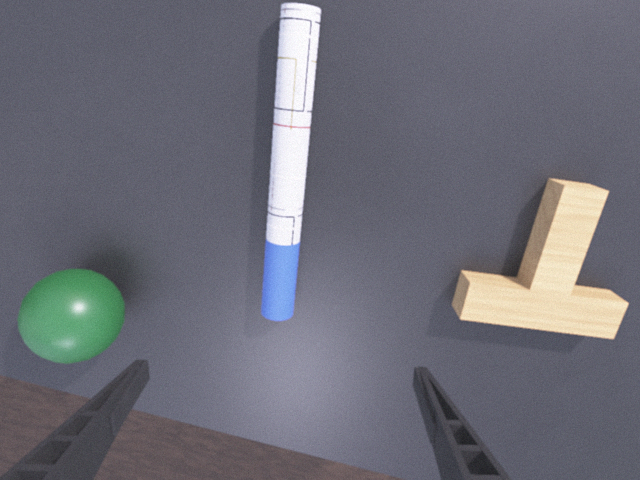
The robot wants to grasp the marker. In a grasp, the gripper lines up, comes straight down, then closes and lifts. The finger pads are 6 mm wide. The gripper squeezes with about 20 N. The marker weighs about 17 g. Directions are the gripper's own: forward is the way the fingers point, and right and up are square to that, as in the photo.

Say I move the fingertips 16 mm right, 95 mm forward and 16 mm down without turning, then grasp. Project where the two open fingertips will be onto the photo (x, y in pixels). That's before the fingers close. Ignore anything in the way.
[255, 282] and [405, 286]

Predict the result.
It's held firmly, and lifts cleanly.

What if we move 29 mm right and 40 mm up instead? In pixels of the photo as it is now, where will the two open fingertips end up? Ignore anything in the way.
[243, 244] and [537, 251]

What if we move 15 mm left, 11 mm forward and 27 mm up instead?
[101, 266] and [362, 273]
